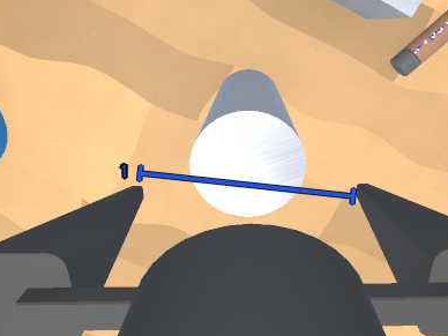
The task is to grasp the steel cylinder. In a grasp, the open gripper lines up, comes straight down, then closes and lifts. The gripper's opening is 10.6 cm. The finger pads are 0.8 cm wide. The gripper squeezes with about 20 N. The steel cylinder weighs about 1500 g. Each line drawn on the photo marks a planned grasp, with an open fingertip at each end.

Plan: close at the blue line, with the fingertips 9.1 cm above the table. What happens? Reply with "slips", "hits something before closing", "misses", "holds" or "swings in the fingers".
slips
